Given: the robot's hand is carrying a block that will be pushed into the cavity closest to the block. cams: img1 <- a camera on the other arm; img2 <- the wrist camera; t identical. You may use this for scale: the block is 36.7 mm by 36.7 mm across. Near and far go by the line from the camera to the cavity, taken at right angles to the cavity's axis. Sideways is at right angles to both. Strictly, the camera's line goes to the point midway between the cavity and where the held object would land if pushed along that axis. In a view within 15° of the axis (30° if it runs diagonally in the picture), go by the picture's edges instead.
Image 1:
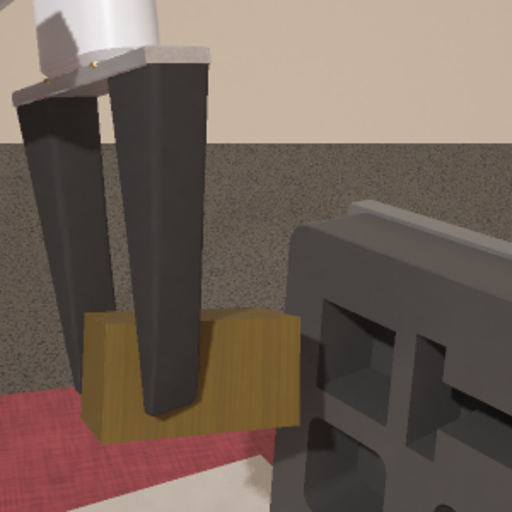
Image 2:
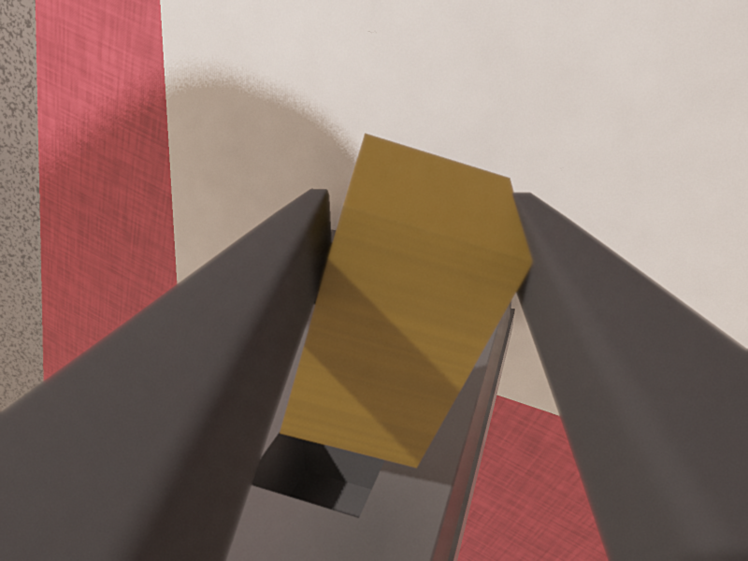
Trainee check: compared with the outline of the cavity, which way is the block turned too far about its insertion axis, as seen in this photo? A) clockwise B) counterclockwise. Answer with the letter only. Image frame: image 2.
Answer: B
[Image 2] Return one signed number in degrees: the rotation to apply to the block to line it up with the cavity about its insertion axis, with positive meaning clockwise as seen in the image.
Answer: 16
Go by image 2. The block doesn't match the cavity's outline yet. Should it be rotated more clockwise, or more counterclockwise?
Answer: It should be rotated more clockwise.
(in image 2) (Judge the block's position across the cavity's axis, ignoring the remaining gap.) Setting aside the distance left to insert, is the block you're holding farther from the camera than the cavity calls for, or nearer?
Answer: Nearer
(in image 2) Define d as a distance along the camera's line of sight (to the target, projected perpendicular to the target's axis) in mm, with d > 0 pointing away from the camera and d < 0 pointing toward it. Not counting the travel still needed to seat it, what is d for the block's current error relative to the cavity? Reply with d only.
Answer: -6.6
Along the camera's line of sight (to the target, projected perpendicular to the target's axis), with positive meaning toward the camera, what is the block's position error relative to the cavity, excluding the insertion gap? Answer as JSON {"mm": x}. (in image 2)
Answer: {"mm": 6.6}
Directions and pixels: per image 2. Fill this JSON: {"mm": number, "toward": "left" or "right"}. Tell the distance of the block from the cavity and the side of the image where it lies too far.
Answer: {"mm": 10.3, "toward": "right"}
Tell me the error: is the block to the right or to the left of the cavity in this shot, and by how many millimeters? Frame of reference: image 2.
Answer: To the right, 10.3 millimeters
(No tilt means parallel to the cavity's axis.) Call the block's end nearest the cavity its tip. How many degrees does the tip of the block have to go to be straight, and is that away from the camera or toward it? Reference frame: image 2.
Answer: 11°, toward the camera
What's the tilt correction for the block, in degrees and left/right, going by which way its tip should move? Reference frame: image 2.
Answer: 15° right
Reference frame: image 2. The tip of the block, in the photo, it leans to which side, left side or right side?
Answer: left
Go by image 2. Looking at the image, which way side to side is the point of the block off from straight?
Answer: Left
